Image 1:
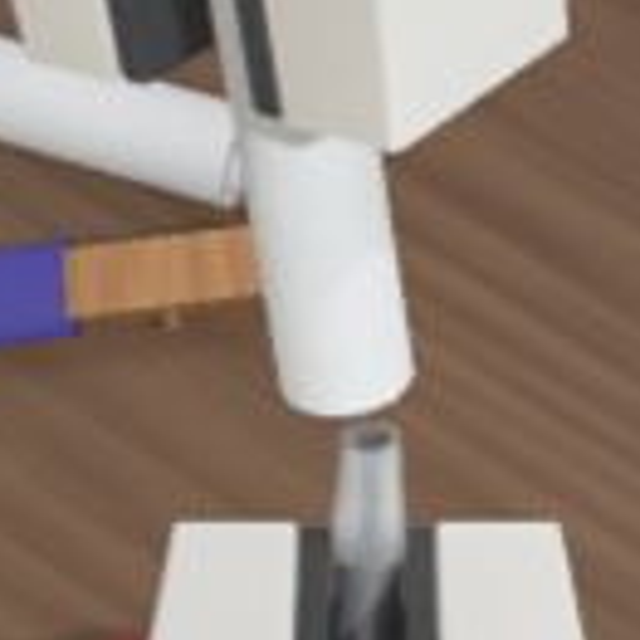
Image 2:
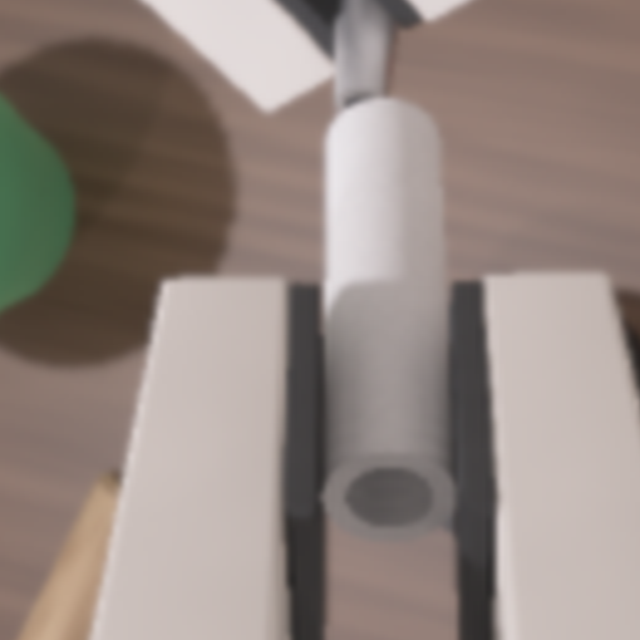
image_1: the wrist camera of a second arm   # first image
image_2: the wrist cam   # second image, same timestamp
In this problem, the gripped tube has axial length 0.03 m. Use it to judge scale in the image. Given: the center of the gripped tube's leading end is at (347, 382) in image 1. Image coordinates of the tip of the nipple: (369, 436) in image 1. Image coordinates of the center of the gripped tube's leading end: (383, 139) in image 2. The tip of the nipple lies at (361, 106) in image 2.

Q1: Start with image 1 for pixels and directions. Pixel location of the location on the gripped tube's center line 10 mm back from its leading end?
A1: (320, 220)
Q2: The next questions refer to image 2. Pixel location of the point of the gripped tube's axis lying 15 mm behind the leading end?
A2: (386, 304)
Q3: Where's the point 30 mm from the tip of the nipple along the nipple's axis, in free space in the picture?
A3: (330, 511)
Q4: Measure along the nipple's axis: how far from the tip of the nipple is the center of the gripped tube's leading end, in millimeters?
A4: 2.8 mm
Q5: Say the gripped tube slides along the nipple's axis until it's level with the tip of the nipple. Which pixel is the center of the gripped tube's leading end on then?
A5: (385, 106)
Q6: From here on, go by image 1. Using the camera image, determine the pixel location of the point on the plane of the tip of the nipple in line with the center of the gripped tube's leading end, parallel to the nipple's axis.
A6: (347, 427)
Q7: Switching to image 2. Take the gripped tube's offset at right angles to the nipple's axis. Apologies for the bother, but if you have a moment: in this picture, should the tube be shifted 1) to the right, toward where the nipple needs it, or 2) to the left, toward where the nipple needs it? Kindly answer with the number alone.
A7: 2
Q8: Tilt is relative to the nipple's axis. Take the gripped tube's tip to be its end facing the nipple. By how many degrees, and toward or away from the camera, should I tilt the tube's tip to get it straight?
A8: 9 degrees, toward the camera.
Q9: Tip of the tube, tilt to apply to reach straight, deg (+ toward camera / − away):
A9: 9°
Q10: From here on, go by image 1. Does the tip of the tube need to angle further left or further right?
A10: Further left
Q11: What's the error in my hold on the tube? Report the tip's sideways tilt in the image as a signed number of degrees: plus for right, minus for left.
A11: 9°
